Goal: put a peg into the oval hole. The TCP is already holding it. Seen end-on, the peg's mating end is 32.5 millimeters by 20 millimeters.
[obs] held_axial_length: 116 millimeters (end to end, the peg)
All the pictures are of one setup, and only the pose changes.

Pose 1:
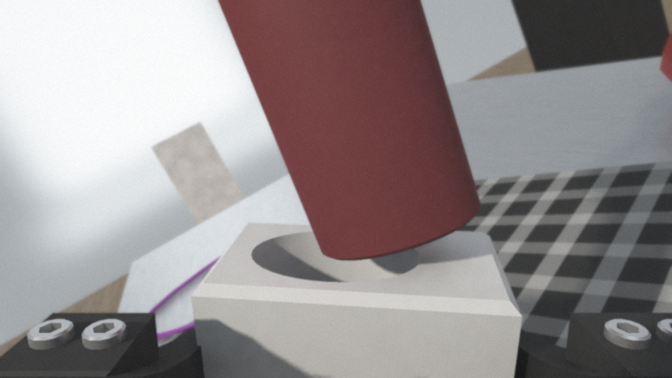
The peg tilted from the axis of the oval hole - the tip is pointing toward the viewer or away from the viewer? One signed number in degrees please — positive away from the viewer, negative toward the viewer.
-1
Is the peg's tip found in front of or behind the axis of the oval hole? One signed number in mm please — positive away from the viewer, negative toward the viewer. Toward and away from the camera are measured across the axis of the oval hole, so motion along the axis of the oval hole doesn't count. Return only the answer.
-1.3
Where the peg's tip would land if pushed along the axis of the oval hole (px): [399, 257]
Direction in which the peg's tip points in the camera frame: [0.35, 0.90, 0.27]

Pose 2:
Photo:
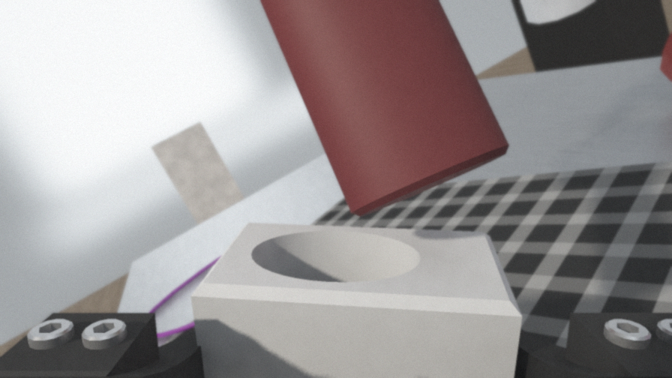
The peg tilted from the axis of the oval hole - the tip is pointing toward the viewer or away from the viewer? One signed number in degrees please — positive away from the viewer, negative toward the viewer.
-25
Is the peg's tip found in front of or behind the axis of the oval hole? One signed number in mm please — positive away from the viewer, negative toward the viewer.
-0.5
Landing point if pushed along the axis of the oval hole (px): [428, 258]
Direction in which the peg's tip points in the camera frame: [0.39, 0.91, -0.12]

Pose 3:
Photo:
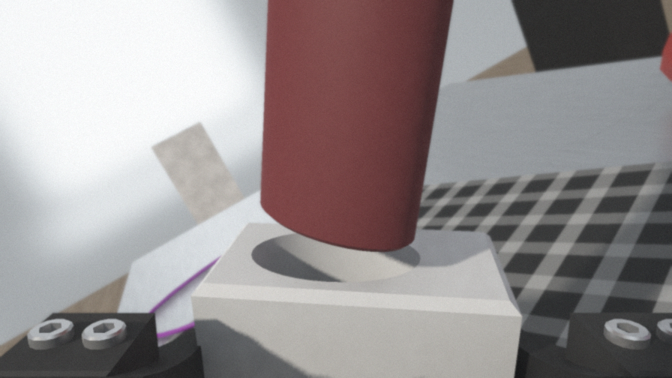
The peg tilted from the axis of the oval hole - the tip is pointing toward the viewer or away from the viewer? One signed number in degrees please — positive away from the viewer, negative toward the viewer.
+1
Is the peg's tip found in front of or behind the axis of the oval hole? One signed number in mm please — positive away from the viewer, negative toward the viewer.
-4.0
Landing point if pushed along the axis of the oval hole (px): [333, 263]
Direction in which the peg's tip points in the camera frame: [-0.09, 0.93, 0.35]
